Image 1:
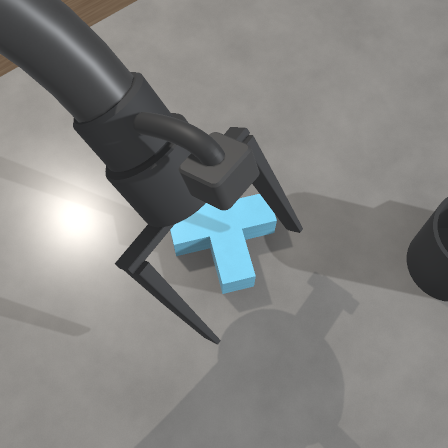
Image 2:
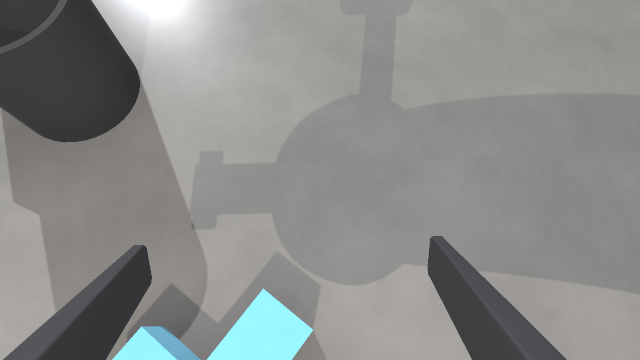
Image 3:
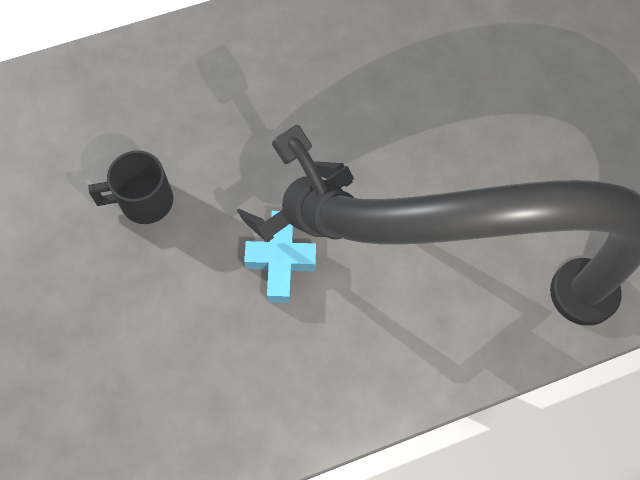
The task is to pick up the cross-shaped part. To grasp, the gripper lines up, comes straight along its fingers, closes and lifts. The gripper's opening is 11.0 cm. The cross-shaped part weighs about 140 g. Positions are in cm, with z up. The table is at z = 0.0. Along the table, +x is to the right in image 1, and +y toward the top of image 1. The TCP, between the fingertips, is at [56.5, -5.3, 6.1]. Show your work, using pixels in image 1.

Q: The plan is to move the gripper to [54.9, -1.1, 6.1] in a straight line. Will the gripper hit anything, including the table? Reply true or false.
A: Path of the gripper's tip: [255, 282] to [235, 234]
Height above the table: 6.1 cm to 6.1 cm
Nothing is in the way.
Answer: false
